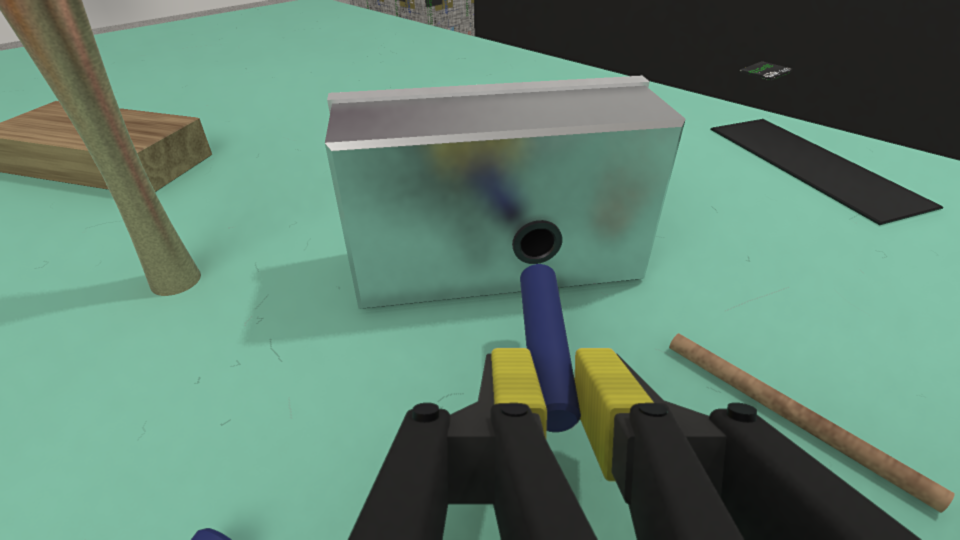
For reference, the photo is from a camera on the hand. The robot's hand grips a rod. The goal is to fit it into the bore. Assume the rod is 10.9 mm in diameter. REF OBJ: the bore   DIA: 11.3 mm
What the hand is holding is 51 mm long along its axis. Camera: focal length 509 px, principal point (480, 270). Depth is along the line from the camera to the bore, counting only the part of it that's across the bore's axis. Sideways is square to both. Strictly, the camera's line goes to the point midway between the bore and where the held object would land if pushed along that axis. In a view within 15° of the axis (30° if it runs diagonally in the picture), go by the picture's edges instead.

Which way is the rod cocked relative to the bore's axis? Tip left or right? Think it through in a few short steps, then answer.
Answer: Tip at (537, 275)
50 mm back along its center line: (556, 415)
If it were straight, that would be at (591, 412)
The difference has a component of 33.0 px left
At about 4.38 px/mm, that's 33.0 / 4.38 = 7.5 mm
Its tail end leans asin(7.5 / 50) = 9° that way, so its tip points right
So: Right
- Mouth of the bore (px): (538, 244)
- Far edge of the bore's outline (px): (542, 256)
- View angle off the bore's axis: 39 degrees
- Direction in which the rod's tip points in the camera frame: [0.00, -0.63, 0.77]
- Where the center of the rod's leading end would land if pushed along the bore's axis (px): (526, 246)
